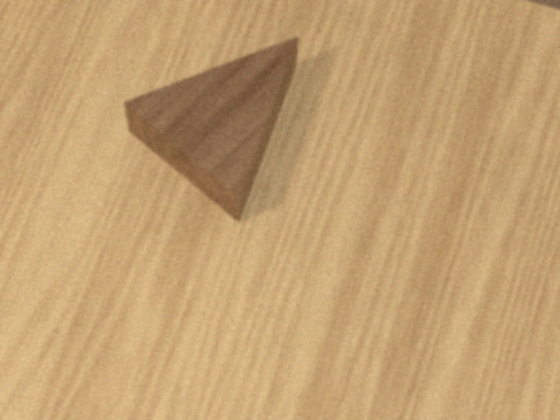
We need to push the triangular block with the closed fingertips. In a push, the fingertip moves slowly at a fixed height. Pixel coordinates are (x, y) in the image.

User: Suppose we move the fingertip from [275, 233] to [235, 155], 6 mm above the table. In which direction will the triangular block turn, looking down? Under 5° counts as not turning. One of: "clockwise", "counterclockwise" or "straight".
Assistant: clockwise
